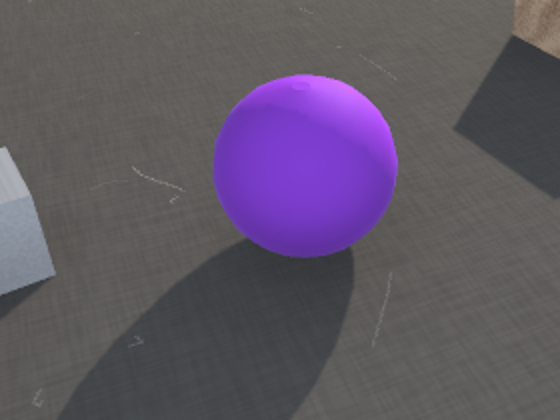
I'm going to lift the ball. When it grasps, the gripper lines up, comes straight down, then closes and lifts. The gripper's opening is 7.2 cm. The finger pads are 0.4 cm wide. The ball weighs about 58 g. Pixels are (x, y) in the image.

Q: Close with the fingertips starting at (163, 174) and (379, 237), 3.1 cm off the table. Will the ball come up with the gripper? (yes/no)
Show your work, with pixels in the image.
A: Way in: clear.
The fingers overlap it by 1.5 cm from their tips.
They meet a corner or a slope.
That's too steep for friction to hold.
Answer: no
